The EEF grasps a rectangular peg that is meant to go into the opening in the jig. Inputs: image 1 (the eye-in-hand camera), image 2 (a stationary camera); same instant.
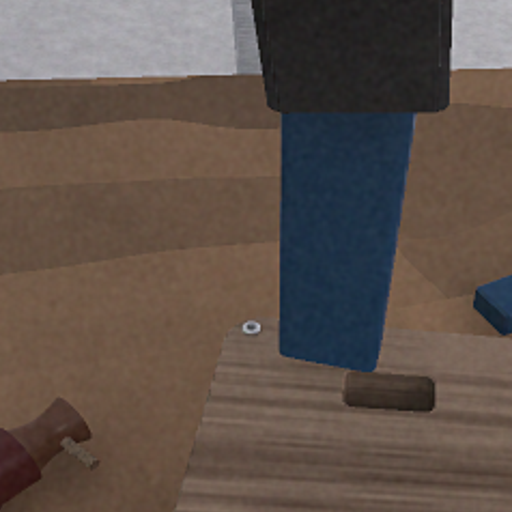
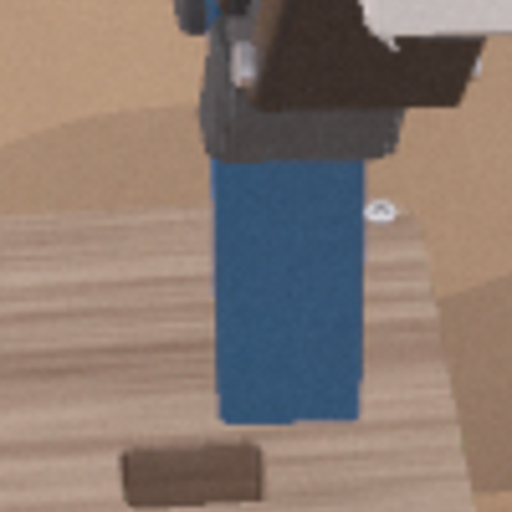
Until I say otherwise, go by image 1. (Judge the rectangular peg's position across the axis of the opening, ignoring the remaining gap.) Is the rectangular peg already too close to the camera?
Yes

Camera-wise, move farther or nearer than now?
Farther

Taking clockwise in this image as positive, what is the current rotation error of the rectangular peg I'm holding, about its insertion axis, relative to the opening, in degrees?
+7°

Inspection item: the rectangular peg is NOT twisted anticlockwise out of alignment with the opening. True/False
True

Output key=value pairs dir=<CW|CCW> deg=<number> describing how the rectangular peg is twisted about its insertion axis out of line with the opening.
dir=CW deg=7

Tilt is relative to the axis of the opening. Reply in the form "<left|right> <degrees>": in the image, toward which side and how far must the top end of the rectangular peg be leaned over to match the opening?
left 2

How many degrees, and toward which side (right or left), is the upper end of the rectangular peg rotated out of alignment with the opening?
2° to the right

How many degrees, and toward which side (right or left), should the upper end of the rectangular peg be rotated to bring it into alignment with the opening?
2° to the left

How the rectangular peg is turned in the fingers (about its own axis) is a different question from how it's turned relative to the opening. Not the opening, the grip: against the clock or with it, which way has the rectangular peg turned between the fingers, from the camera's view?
with

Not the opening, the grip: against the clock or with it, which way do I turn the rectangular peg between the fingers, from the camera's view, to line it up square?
against

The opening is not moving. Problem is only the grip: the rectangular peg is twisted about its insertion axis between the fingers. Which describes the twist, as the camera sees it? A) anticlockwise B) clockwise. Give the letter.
B

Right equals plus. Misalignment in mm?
-12.5 mm

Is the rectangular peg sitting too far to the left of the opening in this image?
Yes

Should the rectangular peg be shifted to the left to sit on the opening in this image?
No
